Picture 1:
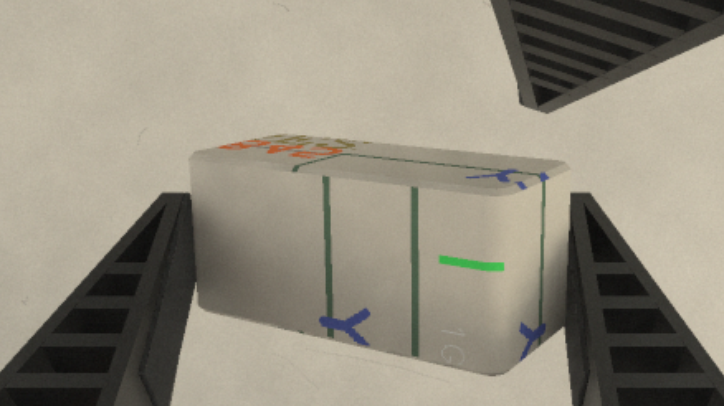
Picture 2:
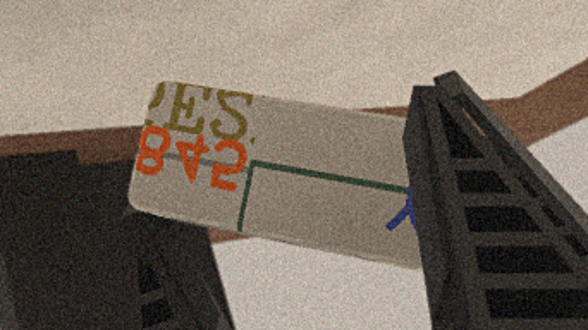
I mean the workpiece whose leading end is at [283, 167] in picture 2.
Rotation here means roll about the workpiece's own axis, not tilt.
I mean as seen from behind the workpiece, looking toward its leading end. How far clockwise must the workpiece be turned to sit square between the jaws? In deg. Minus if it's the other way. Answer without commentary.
+30
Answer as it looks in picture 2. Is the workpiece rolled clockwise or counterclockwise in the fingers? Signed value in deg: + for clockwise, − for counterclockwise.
+30
